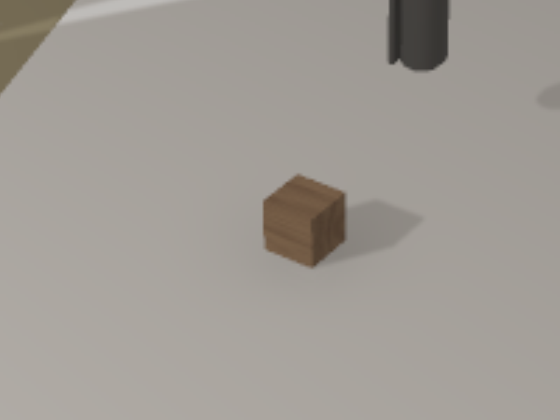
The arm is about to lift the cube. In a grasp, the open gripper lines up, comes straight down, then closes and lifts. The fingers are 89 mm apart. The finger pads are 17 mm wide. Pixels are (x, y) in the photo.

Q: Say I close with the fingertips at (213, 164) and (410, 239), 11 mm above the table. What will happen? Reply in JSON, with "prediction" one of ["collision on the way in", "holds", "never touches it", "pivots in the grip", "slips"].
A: {"prediction": "holds"}
